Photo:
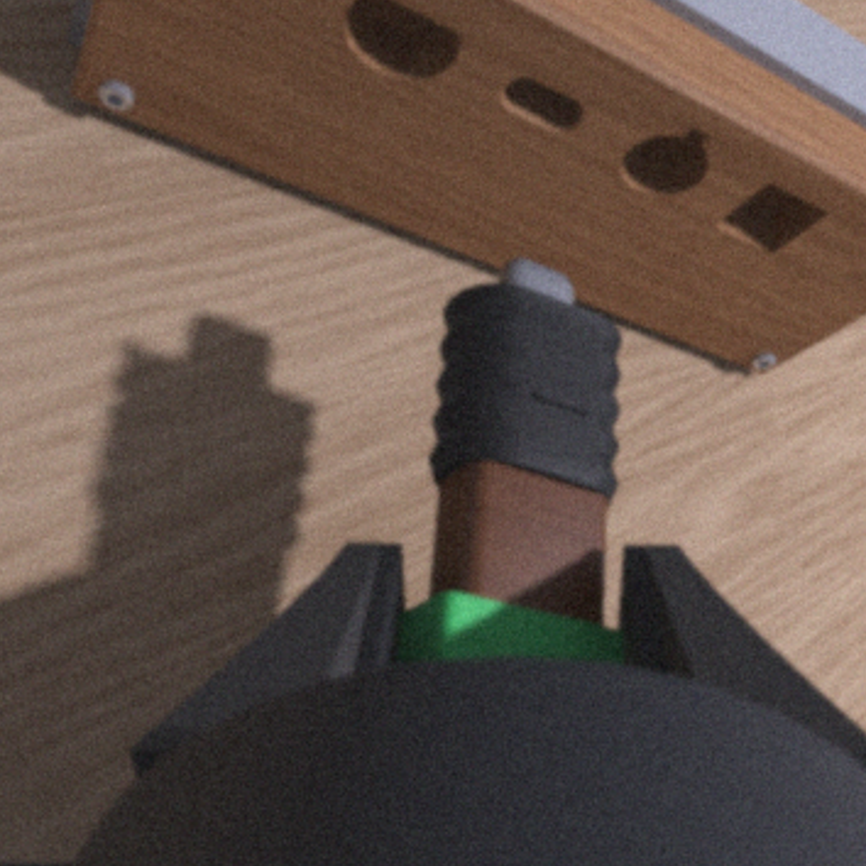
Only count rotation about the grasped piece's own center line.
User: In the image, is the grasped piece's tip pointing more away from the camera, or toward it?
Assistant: away
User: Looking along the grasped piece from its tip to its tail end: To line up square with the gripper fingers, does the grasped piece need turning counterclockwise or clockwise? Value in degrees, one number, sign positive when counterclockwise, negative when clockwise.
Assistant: -30
